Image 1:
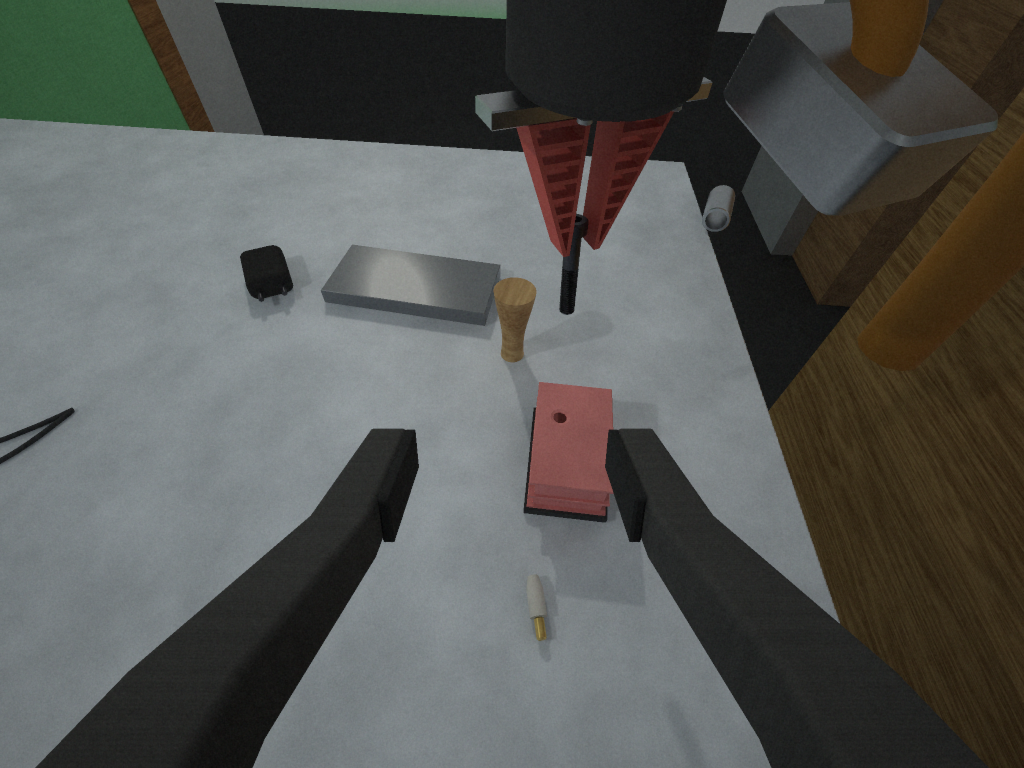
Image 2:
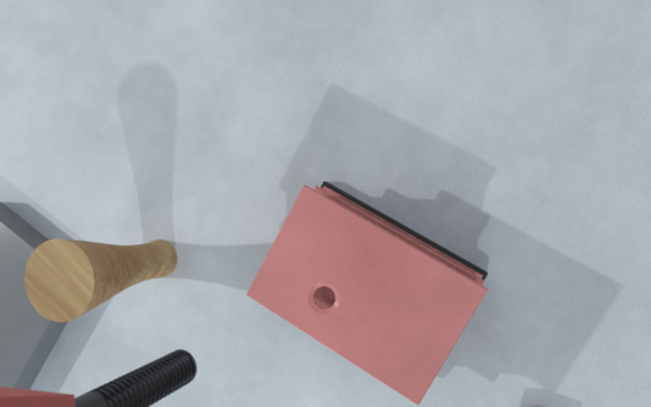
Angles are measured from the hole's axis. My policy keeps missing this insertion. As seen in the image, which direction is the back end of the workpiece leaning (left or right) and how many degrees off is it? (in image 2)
Left, 6.0 degrees
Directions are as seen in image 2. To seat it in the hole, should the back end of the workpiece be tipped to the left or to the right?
right
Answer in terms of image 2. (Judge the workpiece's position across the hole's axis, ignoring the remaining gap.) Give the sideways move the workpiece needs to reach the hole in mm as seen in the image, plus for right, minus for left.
+12 mm
